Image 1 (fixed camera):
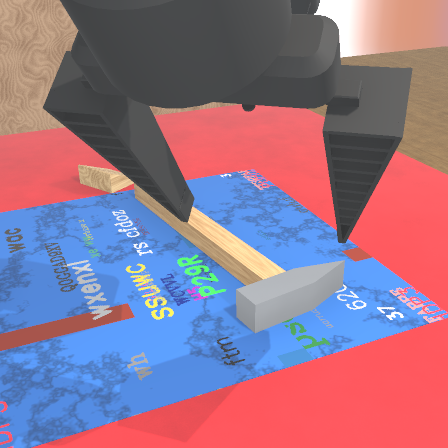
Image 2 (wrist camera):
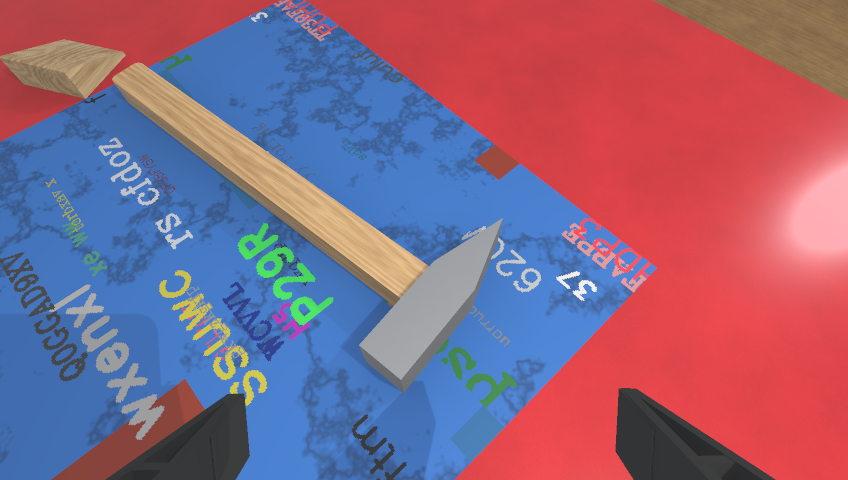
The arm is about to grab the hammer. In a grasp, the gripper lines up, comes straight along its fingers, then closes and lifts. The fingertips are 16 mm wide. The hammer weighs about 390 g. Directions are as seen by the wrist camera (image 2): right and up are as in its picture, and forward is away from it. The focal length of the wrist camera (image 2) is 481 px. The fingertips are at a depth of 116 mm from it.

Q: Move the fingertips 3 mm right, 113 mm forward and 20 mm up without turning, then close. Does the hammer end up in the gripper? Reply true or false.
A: false
